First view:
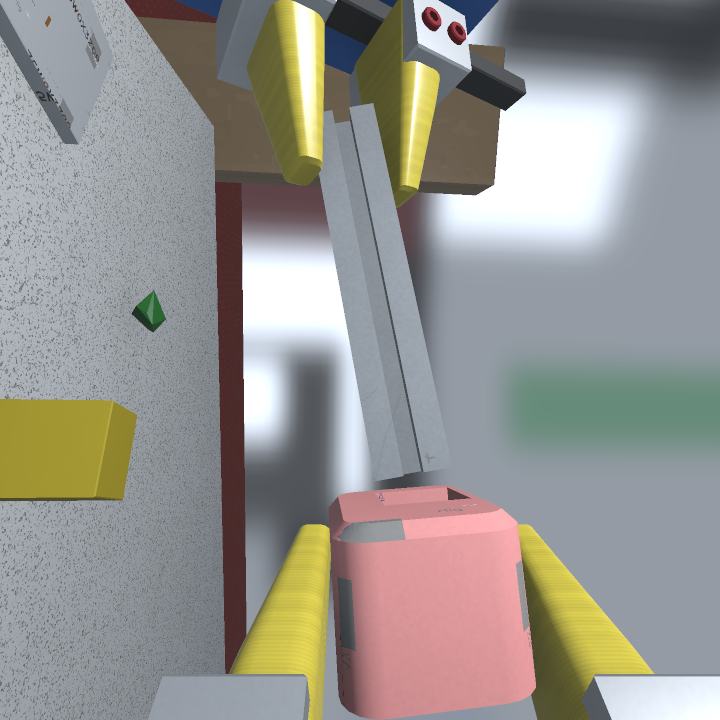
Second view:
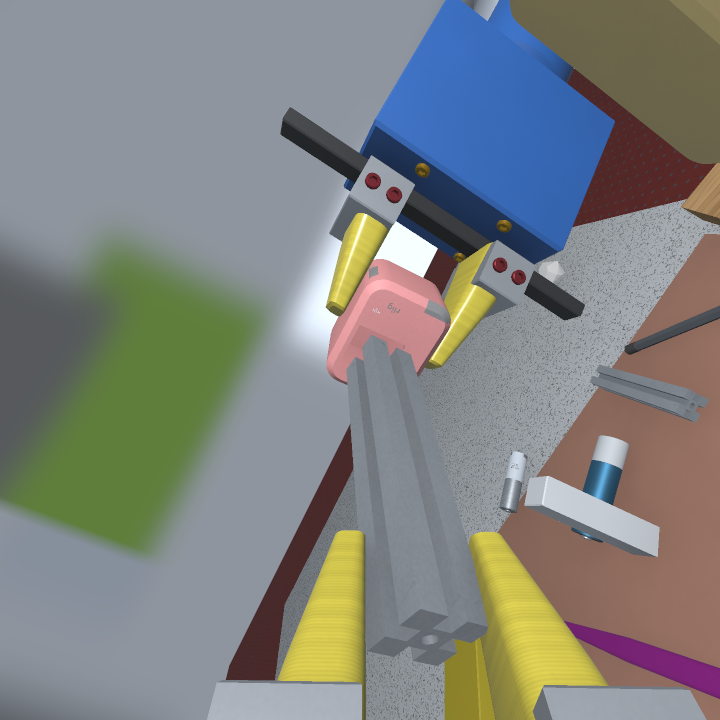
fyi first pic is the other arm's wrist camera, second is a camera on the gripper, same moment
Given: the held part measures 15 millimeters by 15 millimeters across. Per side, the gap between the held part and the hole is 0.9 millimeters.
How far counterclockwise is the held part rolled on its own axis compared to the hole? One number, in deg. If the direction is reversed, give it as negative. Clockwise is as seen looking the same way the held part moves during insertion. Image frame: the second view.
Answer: -6

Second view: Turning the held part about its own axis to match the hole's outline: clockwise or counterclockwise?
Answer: counterclockwise

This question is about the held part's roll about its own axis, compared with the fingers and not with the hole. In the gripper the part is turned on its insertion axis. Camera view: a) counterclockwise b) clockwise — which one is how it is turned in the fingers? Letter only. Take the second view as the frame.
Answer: b

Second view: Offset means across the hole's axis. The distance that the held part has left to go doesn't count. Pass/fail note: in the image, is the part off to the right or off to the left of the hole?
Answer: Off to the right

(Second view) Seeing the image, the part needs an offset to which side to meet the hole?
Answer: The left

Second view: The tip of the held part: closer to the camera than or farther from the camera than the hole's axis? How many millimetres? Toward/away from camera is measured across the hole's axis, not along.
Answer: 0.3 mm closer

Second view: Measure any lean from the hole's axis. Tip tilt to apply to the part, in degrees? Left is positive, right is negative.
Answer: -4°

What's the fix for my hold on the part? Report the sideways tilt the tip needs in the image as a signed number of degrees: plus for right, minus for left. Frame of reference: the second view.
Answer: 4°

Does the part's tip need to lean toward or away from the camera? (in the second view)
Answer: It needs to lean away from the camera.
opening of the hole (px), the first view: x=419, y=495
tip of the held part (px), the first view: x=410, y=472
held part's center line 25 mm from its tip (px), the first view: x=386, y=355
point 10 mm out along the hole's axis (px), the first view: x=414, y=446
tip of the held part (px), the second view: x=378, y=362
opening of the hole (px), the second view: x=371, y=355
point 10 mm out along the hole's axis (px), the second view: x=372, y=370
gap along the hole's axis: 5.0 mm
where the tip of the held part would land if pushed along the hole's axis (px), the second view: x=377, y=354
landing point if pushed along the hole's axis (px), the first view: x=412, y=497

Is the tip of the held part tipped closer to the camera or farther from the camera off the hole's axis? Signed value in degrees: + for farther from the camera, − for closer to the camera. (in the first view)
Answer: -2

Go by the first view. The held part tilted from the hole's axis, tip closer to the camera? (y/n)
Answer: yes

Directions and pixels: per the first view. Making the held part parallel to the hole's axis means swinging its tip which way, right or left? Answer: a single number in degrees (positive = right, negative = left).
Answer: -7

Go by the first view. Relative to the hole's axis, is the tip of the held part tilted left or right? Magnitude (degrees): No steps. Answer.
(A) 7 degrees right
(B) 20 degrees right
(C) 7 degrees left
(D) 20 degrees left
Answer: A
